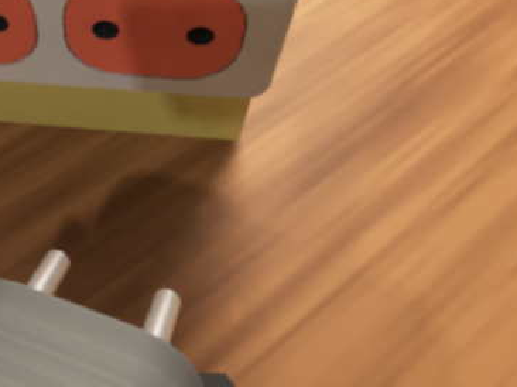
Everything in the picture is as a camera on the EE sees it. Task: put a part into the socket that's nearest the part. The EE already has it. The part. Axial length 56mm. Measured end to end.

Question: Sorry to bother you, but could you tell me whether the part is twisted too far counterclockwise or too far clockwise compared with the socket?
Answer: Clockwise
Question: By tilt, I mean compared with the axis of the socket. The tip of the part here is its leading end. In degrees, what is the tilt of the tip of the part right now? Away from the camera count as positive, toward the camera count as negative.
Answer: +30°
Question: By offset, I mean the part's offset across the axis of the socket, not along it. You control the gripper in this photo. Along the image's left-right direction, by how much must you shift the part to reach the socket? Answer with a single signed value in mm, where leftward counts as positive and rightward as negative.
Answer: -4 mm
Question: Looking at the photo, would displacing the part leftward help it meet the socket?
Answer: No
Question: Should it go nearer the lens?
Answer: Yes
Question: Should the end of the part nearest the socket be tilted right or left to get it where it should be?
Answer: left
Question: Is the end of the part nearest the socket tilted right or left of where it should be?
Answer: right
